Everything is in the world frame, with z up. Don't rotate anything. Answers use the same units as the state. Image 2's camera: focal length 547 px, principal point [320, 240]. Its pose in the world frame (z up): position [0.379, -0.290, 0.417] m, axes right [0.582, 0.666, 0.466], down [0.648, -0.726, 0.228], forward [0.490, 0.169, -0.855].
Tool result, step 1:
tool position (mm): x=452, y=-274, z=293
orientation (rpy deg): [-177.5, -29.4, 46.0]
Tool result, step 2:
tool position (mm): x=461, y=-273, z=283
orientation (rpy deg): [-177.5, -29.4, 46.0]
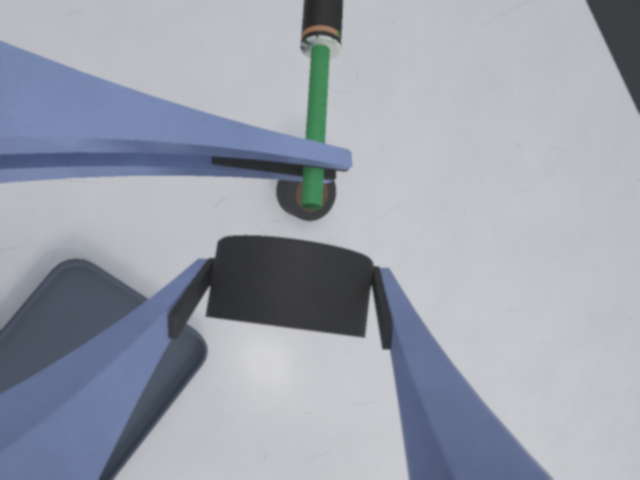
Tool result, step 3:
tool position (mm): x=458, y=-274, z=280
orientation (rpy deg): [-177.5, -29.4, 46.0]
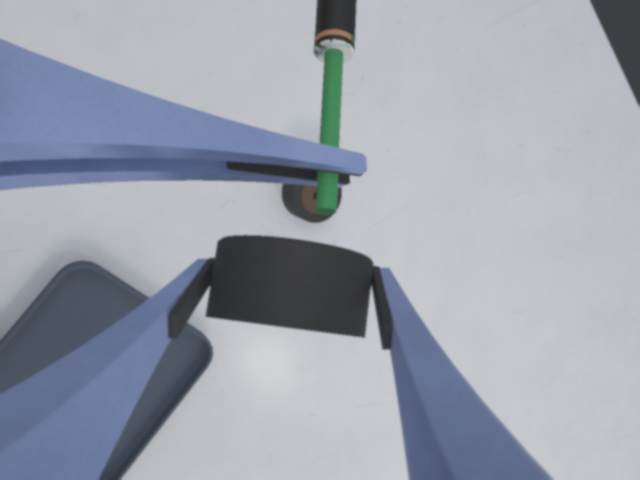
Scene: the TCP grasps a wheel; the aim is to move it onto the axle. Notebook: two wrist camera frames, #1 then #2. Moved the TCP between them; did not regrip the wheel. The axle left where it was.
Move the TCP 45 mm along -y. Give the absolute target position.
x=458, y=-319, z=280

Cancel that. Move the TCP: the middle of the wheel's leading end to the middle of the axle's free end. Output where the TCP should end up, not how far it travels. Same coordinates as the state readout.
x=460, y=-258, z=273

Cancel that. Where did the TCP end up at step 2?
x=461, y=-273, z=283

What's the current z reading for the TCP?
280

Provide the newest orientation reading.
[-177.5, -29.4, 46.0]
